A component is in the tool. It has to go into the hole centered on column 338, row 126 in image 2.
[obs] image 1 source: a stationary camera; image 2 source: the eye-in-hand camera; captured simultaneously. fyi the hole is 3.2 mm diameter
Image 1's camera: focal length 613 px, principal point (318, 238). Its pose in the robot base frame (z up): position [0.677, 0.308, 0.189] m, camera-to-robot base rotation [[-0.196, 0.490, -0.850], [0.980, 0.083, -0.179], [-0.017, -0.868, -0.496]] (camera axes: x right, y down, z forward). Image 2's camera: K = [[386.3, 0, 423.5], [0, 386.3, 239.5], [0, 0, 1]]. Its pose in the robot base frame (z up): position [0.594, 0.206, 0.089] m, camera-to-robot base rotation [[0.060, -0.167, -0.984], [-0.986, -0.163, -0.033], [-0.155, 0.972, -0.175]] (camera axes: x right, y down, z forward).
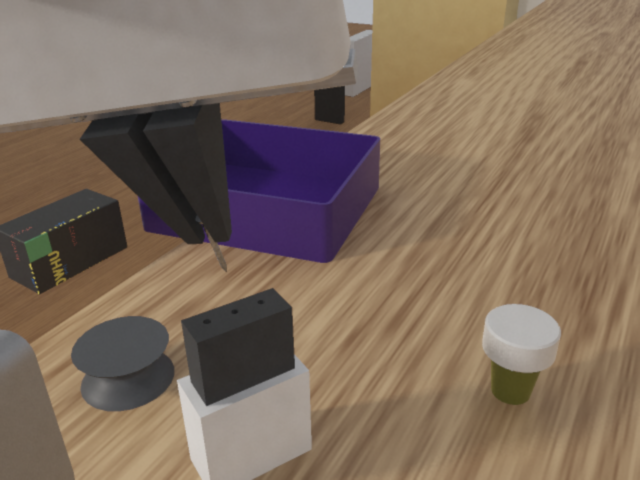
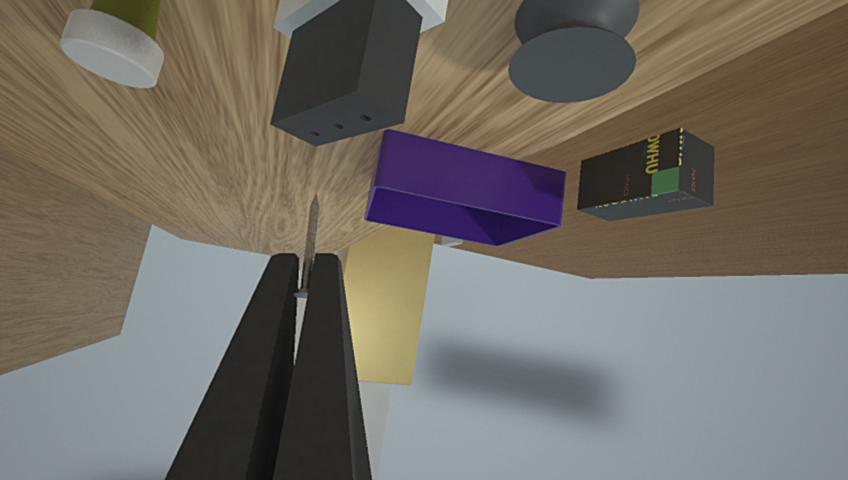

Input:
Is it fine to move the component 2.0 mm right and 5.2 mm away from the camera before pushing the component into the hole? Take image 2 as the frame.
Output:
Not yet. Swing the component's back end 5° left and 16° away from the camera, pivoting on its tip. Then make that move, and push it straight in.
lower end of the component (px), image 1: (226, 272)
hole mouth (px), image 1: (234, 311)
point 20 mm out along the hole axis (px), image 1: (230, 270)
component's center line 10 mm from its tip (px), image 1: (218, 253)
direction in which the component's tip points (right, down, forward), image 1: [0.21, 0.73, 0.66]
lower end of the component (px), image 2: (316, 194)
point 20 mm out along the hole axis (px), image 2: (324, 191)
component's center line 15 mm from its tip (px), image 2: (310, 245)
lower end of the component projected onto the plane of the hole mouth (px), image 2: (332, 116)
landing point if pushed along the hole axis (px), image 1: (231, 319)
